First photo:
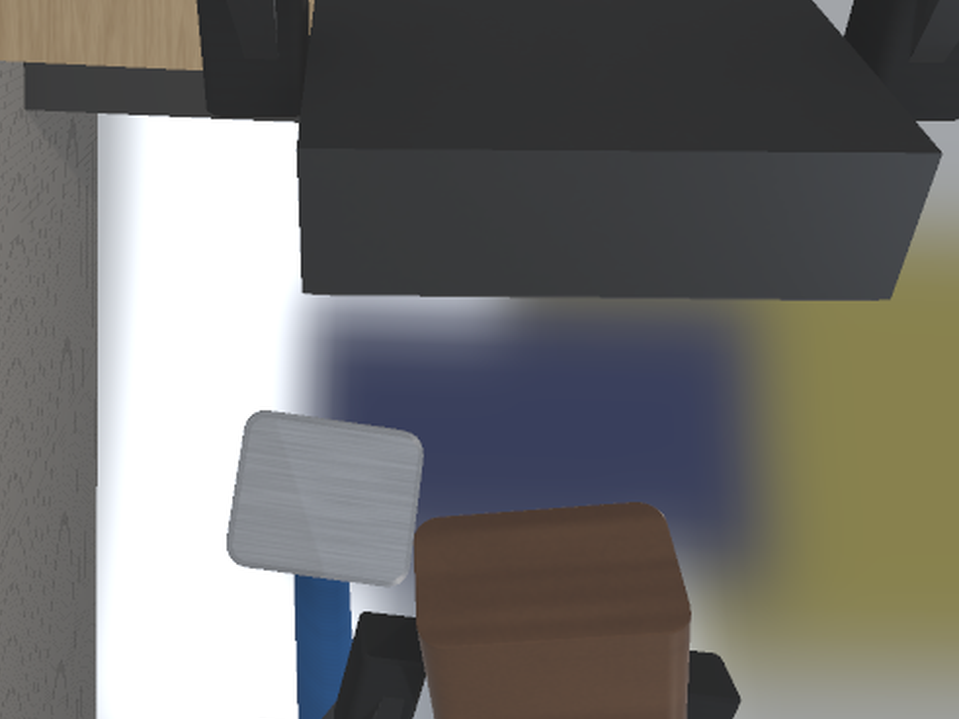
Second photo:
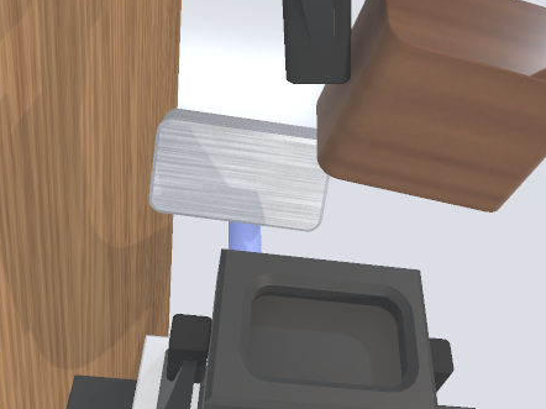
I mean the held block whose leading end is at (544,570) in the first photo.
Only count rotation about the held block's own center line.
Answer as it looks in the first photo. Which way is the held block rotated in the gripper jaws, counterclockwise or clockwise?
Clockwise

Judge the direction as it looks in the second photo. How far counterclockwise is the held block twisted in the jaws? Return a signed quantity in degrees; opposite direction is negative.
2
